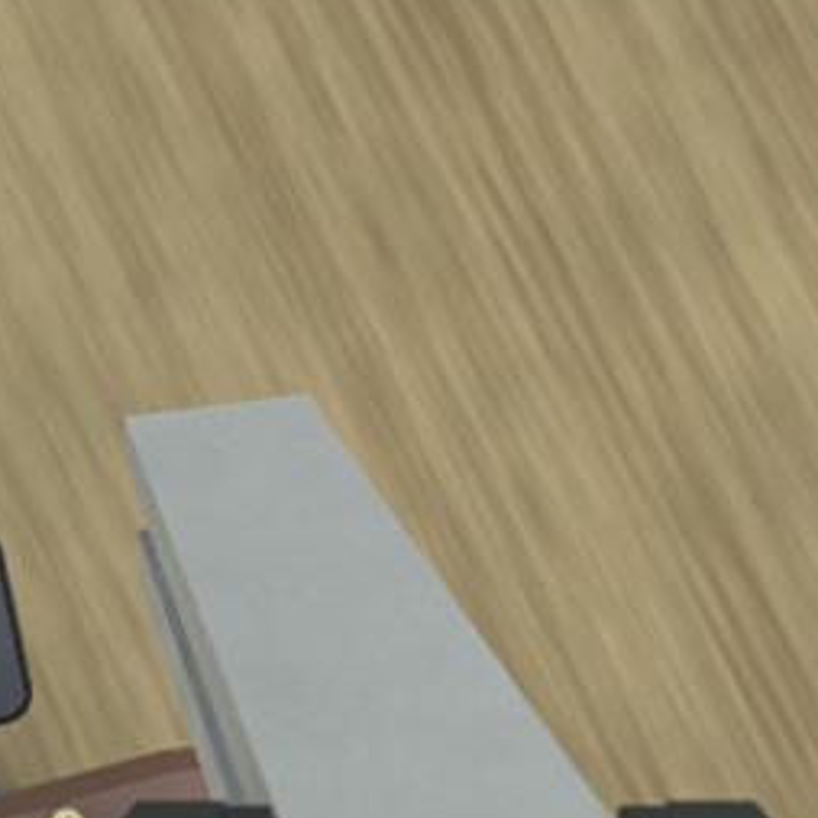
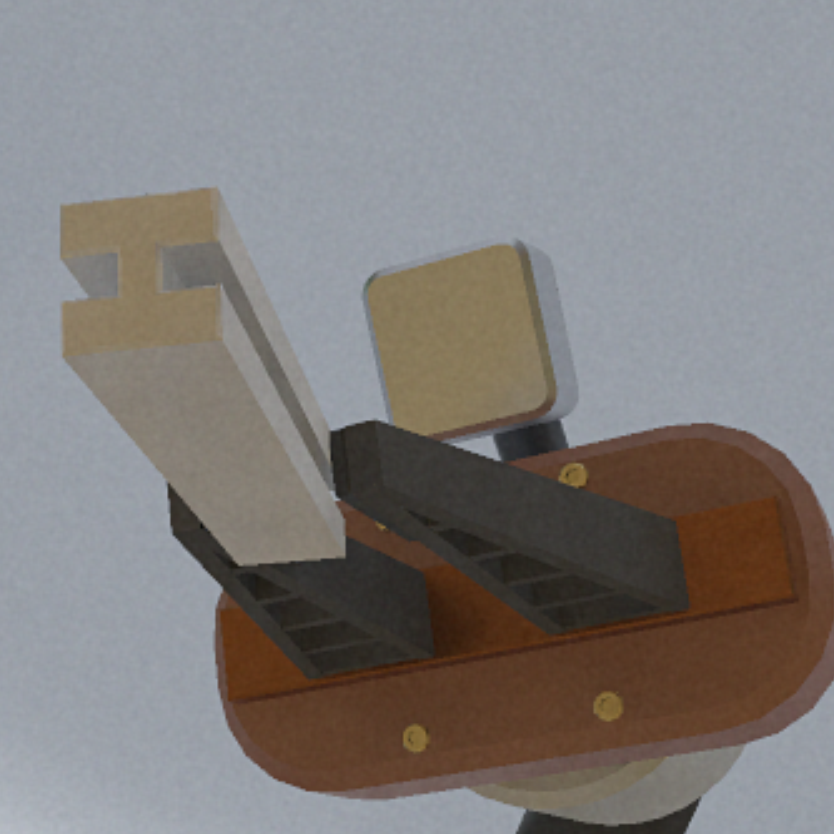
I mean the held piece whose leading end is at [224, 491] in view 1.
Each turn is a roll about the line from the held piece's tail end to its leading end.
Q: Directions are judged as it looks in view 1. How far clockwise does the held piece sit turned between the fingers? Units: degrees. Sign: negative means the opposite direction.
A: -4

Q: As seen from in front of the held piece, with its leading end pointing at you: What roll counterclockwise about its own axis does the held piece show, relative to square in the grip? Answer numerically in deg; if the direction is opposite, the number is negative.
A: -4

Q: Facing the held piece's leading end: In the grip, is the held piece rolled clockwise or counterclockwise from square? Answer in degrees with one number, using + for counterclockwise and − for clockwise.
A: -4

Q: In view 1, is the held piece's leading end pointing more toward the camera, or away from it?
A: Away
